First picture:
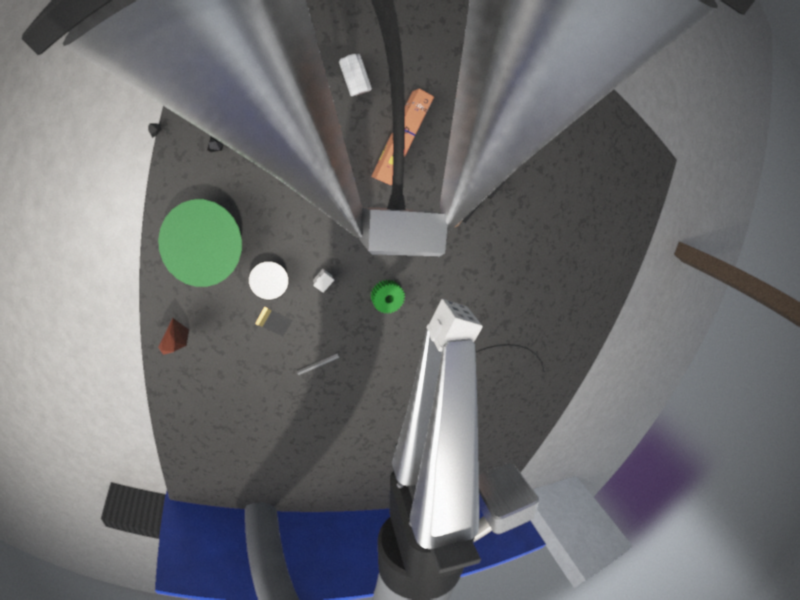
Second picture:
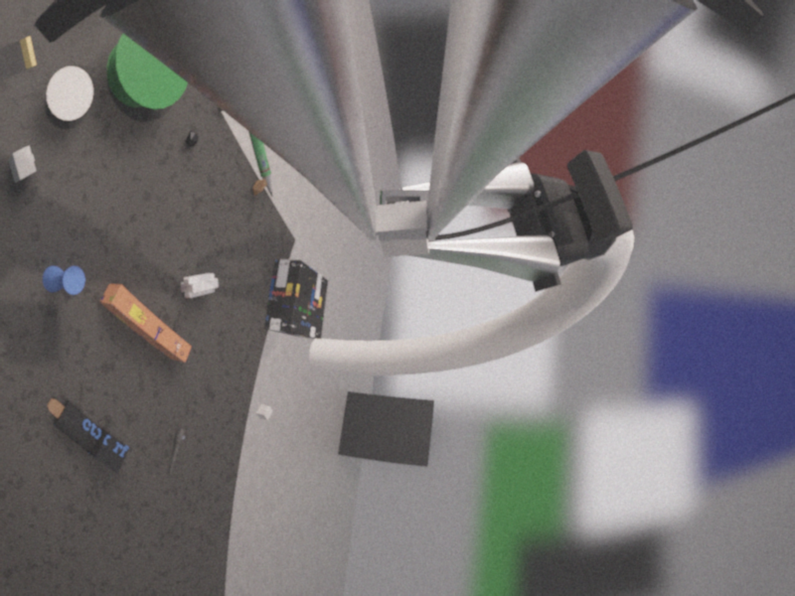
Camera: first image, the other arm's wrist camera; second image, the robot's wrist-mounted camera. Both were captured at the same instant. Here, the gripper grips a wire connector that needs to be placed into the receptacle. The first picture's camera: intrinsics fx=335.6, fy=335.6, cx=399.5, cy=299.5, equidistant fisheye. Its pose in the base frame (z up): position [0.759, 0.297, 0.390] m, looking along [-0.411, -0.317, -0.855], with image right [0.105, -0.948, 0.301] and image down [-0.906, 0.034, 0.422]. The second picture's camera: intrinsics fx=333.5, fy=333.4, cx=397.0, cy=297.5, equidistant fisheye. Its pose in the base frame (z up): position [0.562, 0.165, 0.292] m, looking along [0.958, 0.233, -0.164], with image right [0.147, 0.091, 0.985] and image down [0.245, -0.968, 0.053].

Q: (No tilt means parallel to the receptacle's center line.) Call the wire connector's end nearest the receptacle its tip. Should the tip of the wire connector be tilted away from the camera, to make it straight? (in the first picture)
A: Yes
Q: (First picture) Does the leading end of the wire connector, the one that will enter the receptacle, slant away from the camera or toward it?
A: toward
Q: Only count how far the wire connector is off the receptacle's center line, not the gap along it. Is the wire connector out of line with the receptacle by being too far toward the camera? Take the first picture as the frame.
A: No
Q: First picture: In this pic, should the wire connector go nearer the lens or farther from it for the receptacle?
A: Nearer
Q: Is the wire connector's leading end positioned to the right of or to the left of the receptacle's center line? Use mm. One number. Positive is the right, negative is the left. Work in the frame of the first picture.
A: 31.7
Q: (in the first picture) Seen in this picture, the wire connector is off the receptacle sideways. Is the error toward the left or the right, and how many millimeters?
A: Toward the right, 31.7 mm
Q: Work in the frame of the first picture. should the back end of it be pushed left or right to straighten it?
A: right
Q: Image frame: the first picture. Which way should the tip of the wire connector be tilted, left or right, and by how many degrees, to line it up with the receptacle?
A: Left, 19 degrees
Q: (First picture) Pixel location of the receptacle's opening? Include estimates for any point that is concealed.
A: (393, 248)
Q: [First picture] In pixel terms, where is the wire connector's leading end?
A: (461, 311)
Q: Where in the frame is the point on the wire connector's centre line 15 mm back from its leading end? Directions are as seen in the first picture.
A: (447, 338)
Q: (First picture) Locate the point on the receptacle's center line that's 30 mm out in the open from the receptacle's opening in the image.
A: (389, 317)
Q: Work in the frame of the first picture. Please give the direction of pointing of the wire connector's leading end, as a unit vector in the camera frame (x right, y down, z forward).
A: [0.38, -0.86, -0.34]
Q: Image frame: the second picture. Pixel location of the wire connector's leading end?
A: (406, 242)
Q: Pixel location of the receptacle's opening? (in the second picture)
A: (403, 207)
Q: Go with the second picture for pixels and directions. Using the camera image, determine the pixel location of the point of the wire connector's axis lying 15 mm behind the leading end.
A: (401, 219)
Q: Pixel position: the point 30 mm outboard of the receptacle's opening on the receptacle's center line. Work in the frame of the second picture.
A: (403, 177)
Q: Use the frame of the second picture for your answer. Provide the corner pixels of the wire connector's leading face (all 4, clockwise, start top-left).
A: (386, 232), (428, 229), (428, 254), (384, 257)
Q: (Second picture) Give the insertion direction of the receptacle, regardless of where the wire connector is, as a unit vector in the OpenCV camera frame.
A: [0.02, 0.24, 0.97]
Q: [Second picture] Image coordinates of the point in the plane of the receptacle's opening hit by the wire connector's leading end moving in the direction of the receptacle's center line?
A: (406, 263)
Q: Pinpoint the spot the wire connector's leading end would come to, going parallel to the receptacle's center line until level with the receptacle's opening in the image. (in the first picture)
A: (468, 251)
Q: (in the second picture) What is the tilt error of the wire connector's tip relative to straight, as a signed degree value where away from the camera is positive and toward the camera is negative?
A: -17°
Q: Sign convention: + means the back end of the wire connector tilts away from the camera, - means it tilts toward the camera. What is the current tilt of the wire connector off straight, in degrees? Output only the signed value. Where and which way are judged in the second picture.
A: +17
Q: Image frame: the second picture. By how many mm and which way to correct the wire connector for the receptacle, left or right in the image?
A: 2.0 mm left
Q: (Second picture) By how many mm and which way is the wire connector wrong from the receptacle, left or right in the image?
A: 2.0 mm right
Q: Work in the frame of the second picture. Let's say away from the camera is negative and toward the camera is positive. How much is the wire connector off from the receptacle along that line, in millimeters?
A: +33.1 mm
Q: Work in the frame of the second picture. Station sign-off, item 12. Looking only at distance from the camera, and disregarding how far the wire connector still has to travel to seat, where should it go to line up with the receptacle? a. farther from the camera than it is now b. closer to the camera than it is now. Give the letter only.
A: a
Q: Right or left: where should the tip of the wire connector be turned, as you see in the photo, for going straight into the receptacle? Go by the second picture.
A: left
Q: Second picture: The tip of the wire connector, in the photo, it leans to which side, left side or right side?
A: right
